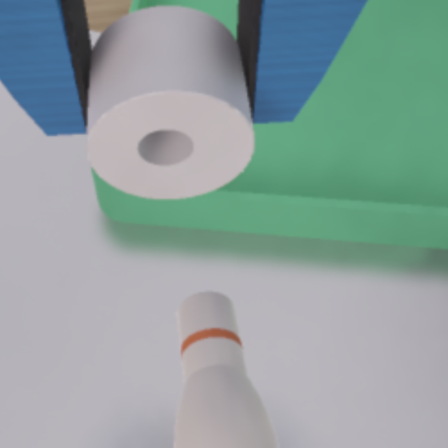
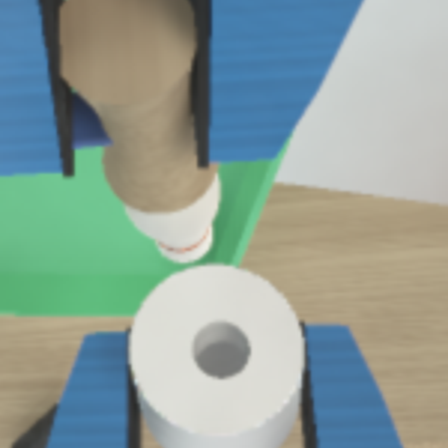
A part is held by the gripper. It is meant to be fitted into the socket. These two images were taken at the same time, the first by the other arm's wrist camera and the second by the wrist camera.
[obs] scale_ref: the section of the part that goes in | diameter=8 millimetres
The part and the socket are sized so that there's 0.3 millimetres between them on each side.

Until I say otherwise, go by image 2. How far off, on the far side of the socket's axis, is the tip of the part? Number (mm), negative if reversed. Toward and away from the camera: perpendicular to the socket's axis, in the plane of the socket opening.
8.6
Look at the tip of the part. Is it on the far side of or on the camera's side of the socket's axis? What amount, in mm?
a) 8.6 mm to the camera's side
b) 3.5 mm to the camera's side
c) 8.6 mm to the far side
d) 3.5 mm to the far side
c
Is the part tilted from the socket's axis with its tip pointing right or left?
Right
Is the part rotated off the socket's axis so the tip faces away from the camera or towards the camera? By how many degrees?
Away, 8°
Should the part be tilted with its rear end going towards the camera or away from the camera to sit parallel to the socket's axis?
Away
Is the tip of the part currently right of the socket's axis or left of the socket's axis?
Left
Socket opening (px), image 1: (165, 148)
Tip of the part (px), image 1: (205, 309)
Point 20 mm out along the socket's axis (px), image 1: (172, 269)
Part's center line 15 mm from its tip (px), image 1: (221, 418)
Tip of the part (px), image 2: (183, 234)
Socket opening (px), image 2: (221, 349)
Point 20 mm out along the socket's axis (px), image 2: (217, 296)
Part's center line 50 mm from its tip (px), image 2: (141, 94)
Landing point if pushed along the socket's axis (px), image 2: (190, 295)
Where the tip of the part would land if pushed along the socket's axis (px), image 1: (194, 180)
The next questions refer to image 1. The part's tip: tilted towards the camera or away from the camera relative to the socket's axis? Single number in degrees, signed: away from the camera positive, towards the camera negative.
8
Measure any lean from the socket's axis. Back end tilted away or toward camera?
toward
